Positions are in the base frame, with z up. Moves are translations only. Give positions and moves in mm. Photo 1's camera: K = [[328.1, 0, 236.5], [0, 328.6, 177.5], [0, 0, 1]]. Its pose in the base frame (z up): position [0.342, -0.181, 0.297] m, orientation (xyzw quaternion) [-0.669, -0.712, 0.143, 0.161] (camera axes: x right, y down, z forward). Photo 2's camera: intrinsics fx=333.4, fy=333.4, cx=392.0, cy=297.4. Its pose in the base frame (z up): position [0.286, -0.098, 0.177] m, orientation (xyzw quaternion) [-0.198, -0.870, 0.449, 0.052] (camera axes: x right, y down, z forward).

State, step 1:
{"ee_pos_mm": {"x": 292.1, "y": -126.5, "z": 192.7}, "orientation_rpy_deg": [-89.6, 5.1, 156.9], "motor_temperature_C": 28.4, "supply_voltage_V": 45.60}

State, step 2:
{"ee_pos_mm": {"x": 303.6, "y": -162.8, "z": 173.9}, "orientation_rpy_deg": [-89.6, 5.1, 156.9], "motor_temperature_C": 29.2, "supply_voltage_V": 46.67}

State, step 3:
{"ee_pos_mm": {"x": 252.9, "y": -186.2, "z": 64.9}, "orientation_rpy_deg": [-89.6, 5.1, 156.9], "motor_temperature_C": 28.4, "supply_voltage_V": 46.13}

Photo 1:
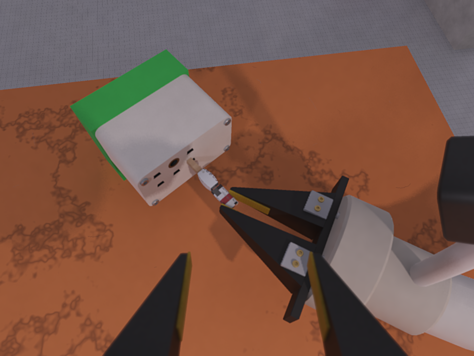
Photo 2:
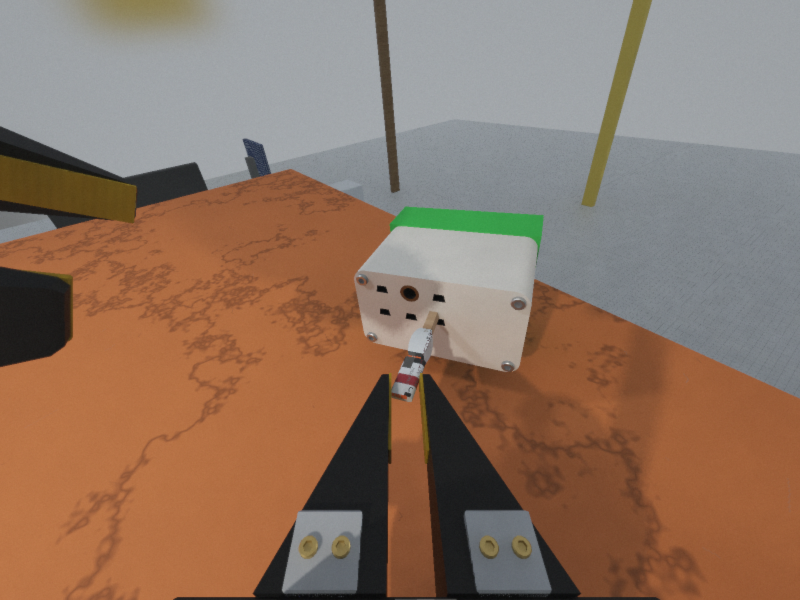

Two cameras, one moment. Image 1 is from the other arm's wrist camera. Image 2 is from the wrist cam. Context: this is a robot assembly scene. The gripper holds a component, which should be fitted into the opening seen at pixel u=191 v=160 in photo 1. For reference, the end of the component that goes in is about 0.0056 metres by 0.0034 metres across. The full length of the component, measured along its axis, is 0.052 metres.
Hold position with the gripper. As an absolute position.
{"x": 252.9, "y": -186.2, "z": 64.9}
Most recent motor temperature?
28.4 C
